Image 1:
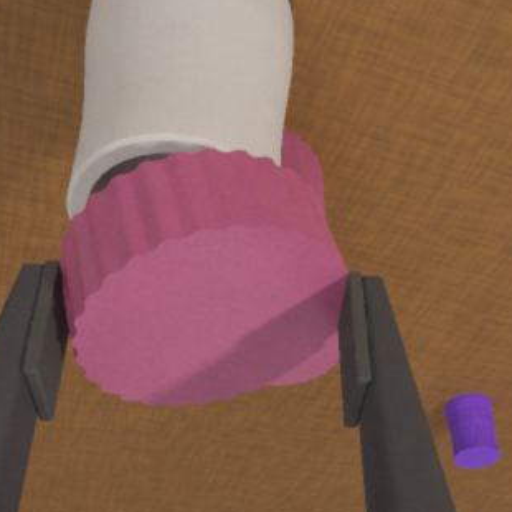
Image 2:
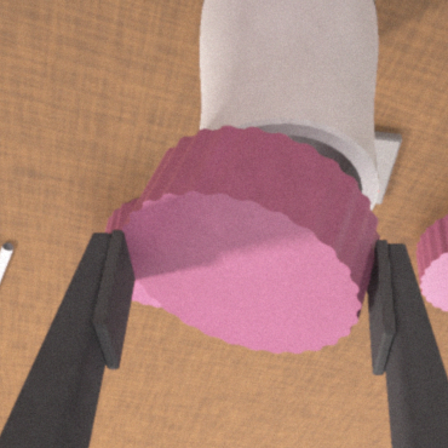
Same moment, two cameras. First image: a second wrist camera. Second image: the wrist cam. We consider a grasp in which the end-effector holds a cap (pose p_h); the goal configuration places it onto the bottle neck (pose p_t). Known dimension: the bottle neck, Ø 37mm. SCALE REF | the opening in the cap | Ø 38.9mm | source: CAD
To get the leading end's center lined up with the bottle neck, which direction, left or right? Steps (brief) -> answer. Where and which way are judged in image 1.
Leading end at [195, 252], bottle neck at [175, 220]
Gap along the axis ≈ 7.2 mm
Pushed straight on, it lands at [197, 222]
Its miss has a component of 21.8 px right
Scale that way ≈ 5.81 px/mm
Offset = 21.8 / 5.81 = 3.8 mm
So: Left

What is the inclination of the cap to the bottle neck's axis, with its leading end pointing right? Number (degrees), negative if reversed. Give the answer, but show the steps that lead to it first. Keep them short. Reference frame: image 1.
Leading end at [195, 252]
10 mm back along its center line: [208, 297]
If it were straight, that would be at [191, 298]
The difference has a component of 16.4 px right
At about 6.23 px/mm, that's 16.4 / 6.23 = 2.6 mm
Its rear end leans asin(2.6 / 10) = 15° that way, so its leading end points left
So: -15

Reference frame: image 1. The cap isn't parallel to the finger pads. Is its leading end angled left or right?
Left
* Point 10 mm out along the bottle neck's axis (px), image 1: [171, 263]
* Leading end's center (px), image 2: [266, 218]
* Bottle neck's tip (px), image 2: [286, 193]
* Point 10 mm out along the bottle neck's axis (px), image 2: [285, 231]
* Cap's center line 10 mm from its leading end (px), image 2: [250, 257]
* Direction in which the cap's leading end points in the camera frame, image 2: [0.24, -0.77, 0.59]
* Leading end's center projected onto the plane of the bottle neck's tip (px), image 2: [267, 191]
